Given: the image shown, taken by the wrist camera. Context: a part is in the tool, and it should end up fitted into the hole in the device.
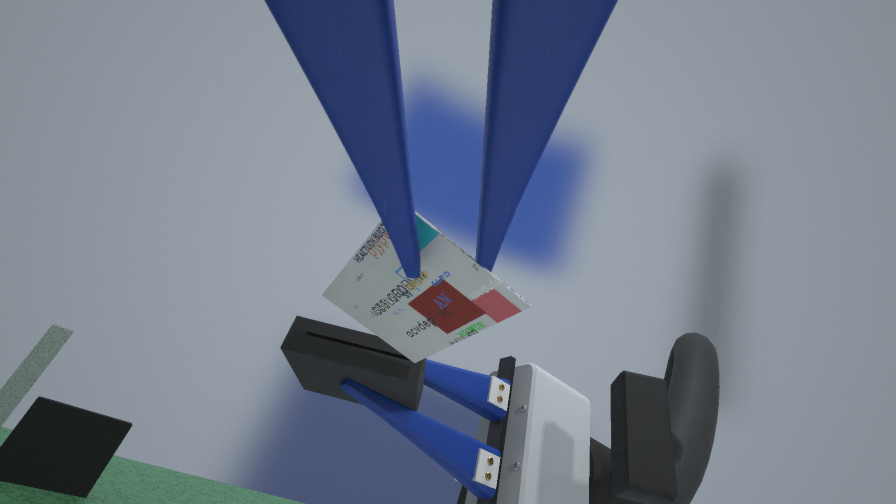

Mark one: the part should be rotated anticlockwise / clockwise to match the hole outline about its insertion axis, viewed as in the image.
anticlockwise
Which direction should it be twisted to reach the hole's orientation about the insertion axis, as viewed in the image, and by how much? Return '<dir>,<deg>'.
counterclockwise,12
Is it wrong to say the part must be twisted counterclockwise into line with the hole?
No
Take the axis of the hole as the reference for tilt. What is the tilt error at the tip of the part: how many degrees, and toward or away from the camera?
15° away from the camera
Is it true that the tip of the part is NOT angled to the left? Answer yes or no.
no
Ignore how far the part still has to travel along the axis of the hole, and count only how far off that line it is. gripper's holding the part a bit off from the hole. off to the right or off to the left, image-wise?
to the right
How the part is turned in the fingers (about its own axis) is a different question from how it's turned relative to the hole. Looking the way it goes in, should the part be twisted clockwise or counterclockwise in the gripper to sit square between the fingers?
It should be twisted counterclockwise in the gripper.
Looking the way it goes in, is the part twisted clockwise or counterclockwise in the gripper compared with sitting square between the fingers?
It's twisted clockwise in the gripper.
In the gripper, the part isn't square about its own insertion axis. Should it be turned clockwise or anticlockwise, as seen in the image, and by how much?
anticlockwise, 29°
